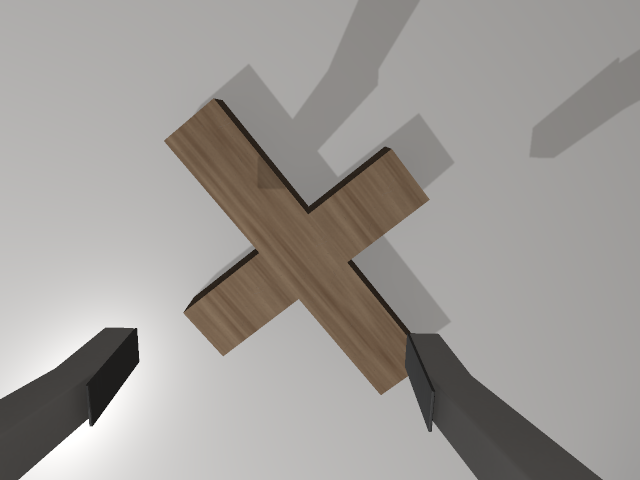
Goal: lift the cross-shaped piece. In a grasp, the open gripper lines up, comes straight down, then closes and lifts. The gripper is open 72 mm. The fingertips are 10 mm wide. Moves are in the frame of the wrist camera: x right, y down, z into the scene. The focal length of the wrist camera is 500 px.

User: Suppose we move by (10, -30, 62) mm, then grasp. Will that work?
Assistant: Yes

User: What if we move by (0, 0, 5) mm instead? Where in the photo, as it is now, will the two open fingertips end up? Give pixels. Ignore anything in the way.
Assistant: (145, 341) and (402, 345)
